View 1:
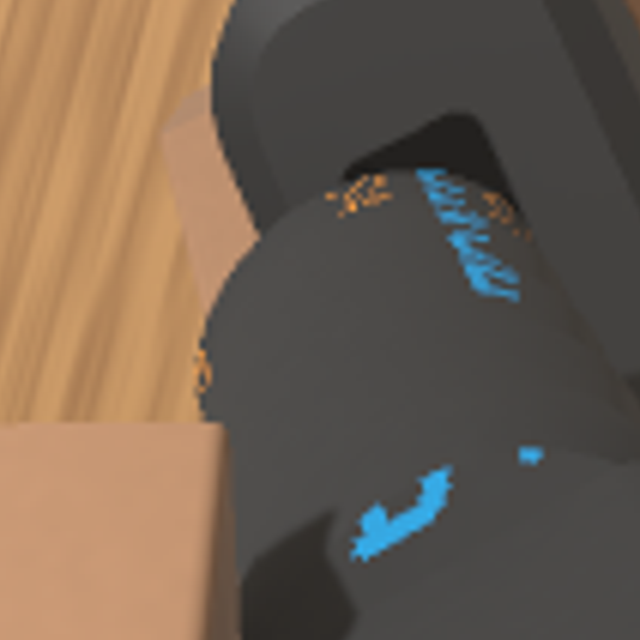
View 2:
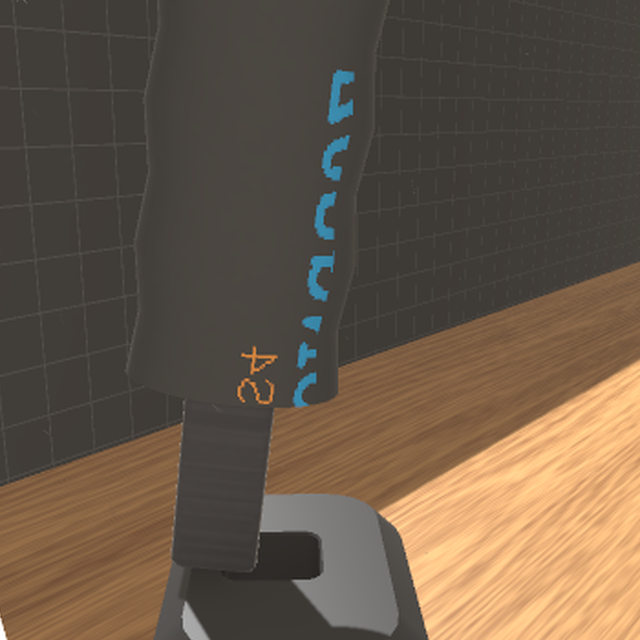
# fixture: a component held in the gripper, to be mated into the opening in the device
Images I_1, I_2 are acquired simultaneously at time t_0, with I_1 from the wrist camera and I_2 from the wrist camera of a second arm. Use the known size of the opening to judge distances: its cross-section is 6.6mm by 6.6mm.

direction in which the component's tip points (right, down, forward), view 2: [-0.12, 0.95, 0.28]
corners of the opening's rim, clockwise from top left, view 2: (228, 533), (318, 532), (322, 578), (223, 579)
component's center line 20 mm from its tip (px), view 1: (389, 383)
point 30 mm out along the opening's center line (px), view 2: (264, 109)
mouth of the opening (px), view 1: (436, 216)
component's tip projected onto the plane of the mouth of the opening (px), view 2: (215, 556)
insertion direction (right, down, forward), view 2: [0.01, 0.96, 0.29]
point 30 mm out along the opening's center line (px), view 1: (421, 455)
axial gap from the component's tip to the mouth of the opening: 0.5 mm
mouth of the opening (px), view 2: (273, 554)
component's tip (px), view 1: (350, 265)

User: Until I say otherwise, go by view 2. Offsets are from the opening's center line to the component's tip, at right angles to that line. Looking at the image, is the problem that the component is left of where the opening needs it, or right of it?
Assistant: It's left of it.

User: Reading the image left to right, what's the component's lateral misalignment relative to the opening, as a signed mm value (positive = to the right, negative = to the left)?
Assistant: -4.0 mm

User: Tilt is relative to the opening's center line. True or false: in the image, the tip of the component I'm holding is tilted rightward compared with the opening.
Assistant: False

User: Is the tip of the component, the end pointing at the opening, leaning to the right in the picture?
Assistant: No
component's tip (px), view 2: (215, 549)
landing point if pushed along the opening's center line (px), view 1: (351, 262)
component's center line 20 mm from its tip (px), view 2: (244, 267)

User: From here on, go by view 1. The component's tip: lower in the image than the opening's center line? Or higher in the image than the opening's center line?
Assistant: lower

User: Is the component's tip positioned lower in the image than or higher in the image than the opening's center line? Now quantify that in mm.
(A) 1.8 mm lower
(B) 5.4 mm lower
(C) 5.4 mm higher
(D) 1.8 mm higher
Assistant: A
